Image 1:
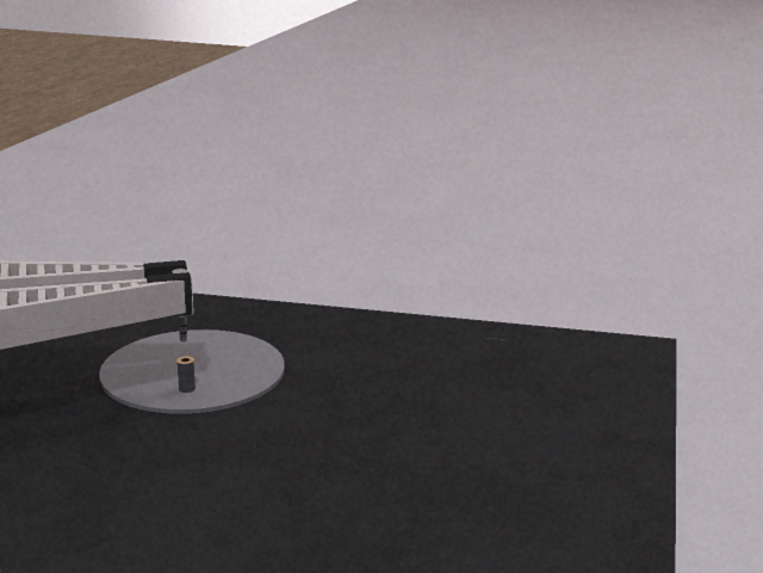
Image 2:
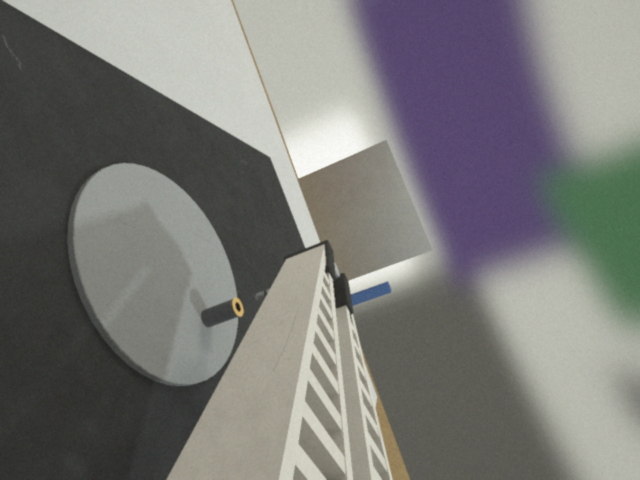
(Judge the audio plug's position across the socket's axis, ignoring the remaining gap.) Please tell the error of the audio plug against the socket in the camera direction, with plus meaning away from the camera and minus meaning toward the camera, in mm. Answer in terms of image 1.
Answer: +1 mm

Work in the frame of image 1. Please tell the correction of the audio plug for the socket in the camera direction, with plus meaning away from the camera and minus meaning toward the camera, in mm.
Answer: -1 mm
